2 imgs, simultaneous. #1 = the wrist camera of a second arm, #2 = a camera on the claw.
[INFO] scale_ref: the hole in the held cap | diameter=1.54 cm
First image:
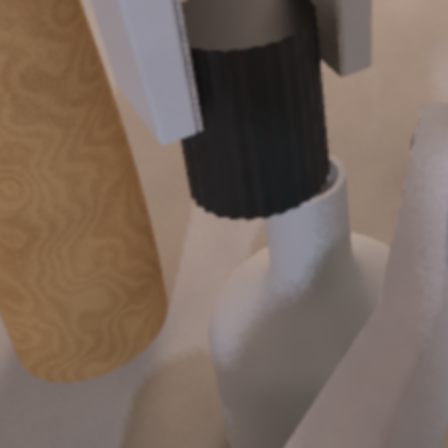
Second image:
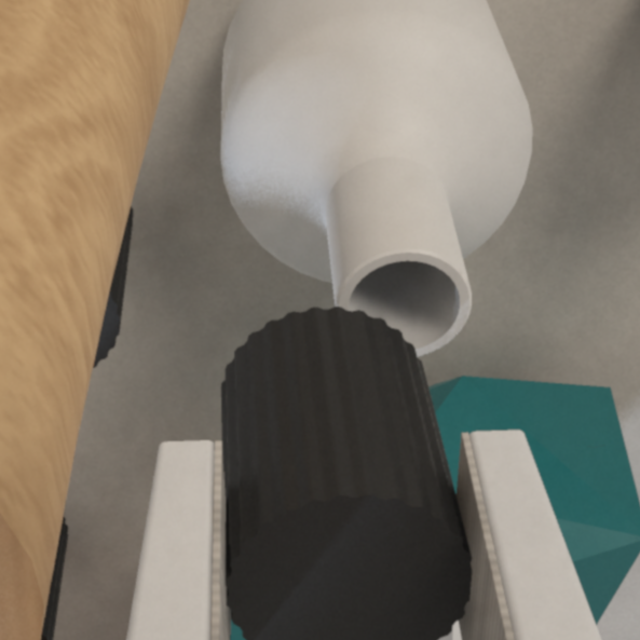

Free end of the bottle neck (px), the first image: (303, 176)
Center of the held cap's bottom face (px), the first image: (261, 175)
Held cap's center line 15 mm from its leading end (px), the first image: (250, 92)
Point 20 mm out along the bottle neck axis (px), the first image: (292, 78)
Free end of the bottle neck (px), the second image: (403, 307)
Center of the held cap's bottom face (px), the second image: (323, 392)
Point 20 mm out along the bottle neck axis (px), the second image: (427, 434)
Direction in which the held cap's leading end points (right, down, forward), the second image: [-0.03, -0.55, 0.84]
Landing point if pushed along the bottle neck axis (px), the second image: (319, 345)
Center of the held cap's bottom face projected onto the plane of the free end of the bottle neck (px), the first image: (266, 214)
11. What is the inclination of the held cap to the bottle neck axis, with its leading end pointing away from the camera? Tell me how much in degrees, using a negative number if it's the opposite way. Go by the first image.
-3.6
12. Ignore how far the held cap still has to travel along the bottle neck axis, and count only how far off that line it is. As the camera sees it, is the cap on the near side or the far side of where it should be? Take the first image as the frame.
the near side
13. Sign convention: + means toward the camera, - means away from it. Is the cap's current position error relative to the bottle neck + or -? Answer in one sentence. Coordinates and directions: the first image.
The error is +.
